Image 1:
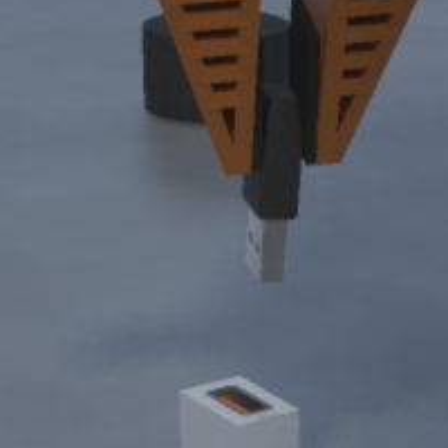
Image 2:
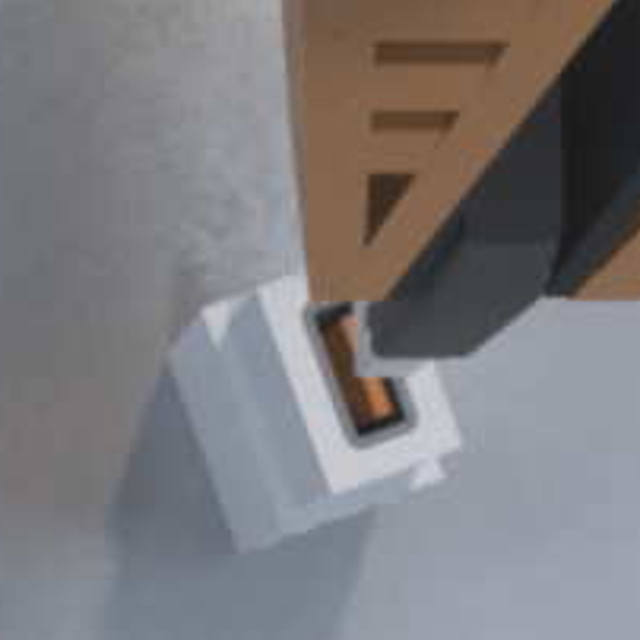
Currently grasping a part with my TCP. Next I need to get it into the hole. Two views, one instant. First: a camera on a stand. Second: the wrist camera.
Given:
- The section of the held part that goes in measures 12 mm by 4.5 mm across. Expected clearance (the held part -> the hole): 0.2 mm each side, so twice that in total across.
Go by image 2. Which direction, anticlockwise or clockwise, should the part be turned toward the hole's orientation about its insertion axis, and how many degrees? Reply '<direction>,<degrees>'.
anticlockwise,20
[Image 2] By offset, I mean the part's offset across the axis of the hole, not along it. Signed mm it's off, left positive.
5 mm
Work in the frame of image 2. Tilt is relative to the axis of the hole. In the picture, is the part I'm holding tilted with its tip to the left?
No
